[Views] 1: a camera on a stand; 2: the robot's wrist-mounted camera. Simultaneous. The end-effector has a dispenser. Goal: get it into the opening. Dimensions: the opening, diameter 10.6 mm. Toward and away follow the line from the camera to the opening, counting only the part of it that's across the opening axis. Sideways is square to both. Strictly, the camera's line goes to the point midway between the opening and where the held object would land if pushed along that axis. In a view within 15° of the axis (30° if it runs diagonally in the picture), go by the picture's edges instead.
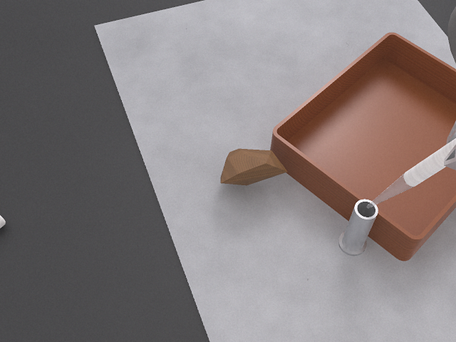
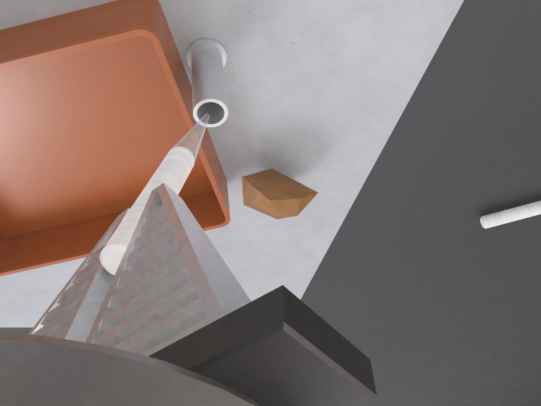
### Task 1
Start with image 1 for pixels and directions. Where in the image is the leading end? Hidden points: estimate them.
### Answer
[367, 207]
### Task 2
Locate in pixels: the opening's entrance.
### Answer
[366, 209]
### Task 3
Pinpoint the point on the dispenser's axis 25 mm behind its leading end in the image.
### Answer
[393, 190]
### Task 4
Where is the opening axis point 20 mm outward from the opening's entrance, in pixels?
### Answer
[374, 190]
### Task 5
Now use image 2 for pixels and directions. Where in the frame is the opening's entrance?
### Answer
[210, 113]
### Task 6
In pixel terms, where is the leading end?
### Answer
[207, 115]
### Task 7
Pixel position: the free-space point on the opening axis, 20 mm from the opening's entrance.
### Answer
[213, 147]
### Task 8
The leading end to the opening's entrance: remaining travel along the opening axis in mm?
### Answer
0.5 mm
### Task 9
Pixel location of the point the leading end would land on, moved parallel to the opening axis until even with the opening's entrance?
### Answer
[207, 114]
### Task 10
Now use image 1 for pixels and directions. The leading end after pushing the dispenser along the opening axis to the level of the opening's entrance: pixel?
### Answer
[367, 207]
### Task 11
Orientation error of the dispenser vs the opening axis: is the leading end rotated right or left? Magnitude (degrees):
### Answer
22° left
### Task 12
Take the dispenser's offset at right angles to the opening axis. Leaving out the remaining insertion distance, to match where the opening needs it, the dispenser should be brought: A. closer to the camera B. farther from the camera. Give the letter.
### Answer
A
